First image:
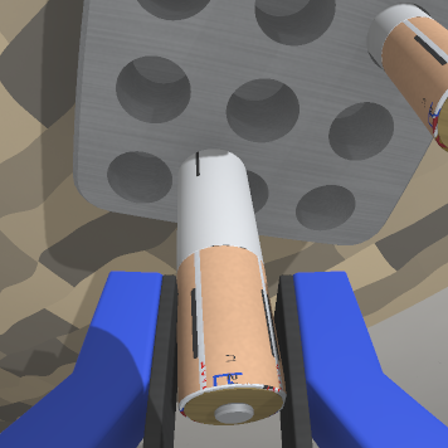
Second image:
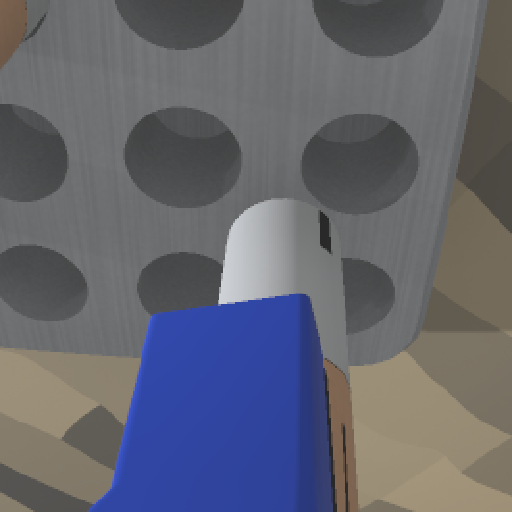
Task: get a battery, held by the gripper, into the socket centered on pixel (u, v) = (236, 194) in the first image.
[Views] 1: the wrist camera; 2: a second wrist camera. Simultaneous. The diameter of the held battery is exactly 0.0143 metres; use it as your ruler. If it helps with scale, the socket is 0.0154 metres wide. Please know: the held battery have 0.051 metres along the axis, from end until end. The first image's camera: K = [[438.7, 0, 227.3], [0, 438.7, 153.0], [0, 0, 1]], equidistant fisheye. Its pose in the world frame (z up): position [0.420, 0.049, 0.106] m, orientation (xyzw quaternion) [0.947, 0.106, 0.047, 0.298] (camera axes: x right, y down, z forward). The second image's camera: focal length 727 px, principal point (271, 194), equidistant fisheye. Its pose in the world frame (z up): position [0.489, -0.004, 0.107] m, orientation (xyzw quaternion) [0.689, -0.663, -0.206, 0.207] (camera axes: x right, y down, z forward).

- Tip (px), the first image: (212, 176)
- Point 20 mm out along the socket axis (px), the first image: (240, 258)
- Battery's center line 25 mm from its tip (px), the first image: (220, 268)
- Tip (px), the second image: (283, 244)
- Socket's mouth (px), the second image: (360, 166)
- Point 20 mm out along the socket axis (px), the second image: (376, 264)
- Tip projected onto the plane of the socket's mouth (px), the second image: (283, 212)
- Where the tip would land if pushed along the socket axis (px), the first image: (212, 156)
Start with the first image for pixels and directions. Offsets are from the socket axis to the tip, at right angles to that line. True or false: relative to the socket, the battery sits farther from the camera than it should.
False
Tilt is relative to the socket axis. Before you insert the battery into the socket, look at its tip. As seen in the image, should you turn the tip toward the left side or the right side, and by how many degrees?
The right side, 3.1 degrees
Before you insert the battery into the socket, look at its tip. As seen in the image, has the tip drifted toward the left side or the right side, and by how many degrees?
The left side, 3.1 degrees
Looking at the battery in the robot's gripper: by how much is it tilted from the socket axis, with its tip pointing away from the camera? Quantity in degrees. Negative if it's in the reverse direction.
+0.5
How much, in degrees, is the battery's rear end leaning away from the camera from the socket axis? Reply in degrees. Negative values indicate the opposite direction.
-0.5
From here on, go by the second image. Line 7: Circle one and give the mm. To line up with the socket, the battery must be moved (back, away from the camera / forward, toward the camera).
Forward, toward the camera, 6 mm
